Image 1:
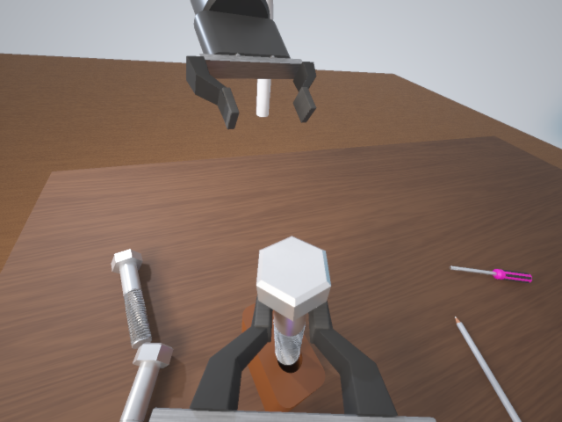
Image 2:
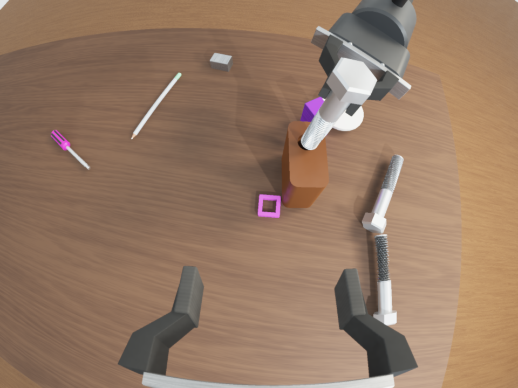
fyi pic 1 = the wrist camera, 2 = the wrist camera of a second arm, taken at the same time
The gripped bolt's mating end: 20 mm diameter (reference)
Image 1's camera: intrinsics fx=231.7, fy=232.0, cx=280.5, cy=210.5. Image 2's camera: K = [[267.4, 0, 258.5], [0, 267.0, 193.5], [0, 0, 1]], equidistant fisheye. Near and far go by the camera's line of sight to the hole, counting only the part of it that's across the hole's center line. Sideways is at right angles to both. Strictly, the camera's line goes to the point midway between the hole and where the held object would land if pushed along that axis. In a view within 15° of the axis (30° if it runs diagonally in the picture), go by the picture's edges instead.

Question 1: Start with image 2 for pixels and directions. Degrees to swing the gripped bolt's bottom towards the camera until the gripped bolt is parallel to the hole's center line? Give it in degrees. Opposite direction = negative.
1
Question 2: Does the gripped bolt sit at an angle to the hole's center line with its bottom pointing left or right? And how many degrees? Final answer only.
7 degrees left
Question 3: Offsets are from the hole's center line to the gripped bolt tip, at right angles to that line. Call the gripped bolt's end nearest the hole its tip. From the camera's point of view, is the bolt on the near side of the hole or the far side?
The near side.
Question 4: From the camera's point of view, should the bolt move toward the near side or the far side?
Toward the far side.
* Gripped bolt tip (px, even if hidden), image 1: (287, 351)
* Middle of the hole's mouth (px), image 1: (289, 357)
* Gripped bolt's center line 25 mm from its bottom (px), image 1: (288, 340)
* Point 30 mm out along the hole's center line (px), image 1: (295, 346)
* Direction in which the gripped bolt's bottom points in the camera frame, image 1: [0.00, 0.72, 0.69]
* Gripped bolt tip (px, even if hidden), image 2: (309, 141)
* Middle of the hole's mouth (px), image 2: (306, 142)
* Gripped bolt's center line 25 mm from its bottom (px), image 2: (316, 132)
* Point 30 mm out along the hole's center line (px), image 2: (311, 128)
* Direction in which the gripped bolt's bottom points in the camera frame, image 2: [-0.11, 0.22, 0.97]
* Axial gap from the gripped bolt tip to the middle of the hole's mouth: 7 mm
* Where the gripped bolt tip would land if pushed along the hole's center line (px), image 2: (308, 145)
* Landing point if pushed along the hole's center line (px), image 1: (286, 354)
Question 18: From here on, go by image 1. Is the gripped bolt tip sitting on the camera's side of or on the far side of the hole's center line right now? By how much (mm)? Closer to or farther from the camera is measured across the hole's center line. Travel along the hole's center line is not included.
1 mm to the far side
